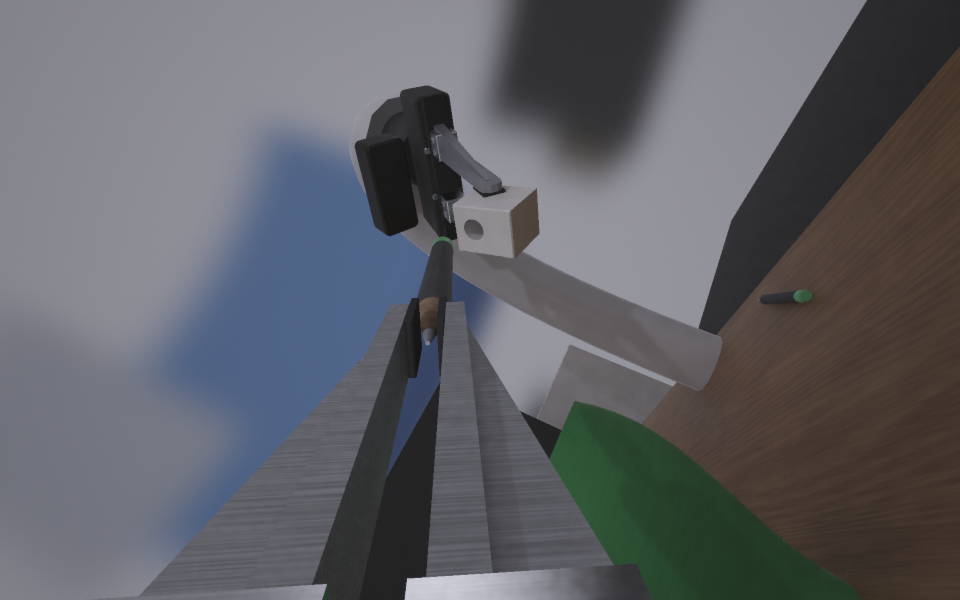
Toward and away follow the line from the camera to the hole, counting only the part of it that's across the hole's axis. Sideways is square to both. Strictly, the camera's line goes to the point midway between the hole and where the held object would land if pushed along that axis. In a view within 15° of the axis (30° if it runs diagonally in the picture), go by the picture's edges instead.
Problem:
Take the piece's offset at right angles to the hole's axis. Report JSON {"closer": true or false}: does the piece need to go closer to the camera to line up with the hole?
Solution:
{"closer": false}
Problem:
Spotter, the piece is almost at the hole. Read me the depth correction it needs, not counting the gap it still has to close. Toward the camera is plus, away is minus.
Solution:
-3.7 mm
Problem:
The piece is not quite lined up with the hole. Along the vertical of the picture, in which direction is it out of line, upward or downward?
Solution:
Upward
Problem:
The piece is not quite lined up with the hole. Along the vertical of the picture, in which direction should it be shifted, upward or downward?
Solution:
Downward
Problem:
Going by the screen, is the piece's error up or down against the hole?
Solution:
The error is up on the screen.
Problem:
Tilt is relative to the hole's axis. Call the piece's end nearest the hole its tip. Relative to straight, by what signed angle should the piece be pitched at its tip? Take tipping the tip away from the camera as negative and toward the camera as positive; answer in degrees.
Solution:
+38°
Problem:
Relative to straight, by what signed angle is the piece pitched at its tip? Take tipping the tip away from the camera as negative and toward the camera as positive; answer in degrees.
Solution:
-38°
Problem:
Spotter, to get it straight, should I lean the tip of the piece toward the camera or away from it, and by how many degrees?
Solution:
Toward the camera, 38°
